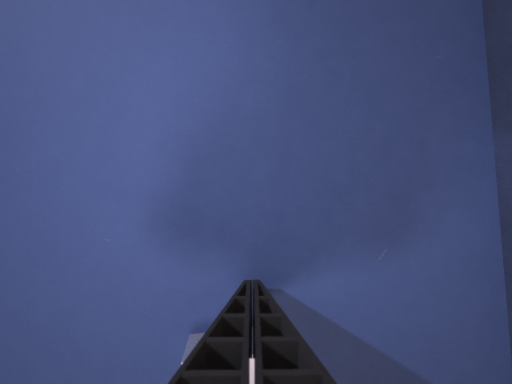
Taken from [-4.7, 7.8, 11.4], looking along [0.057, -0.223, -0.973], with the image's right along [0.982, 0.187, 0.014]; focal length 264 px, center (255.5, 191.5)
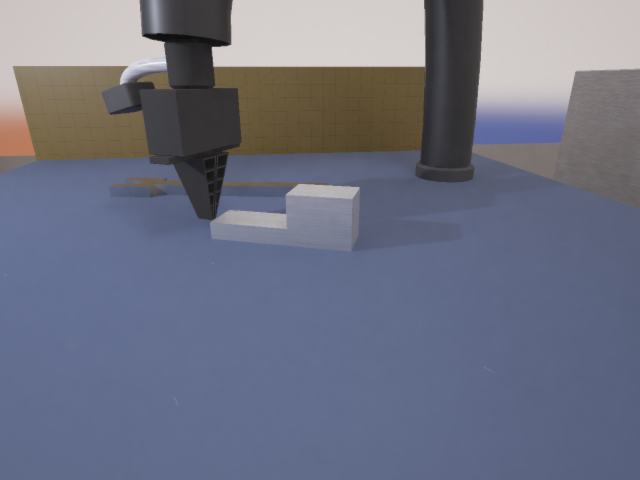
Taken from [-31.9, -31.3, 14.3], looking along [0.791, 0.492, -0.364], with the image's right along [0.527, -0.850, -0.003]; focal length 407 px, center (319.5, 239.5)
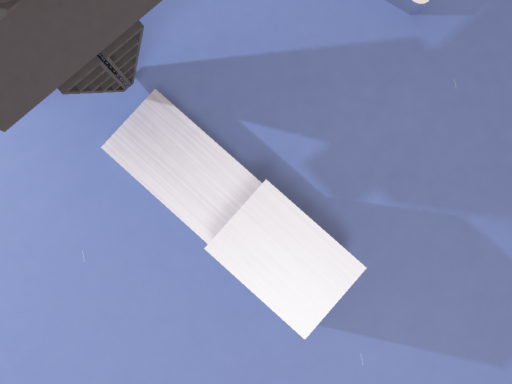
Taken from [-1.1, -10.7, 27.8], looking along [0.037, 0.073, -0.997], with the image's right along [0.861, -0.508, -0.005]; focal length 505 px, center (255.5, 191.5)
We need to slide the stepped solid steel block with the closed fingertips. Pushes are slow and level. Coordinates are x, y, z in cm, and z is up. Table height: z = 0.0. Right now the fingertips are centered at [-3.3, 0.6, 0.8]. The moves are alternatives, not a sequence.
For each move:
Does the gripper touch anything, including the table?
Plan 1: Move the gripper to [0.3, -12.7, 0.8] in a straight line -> Yes
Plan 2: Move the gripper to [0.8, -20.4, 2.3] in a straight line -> Yes
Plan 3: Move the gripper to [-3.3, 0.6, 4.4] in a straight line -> No
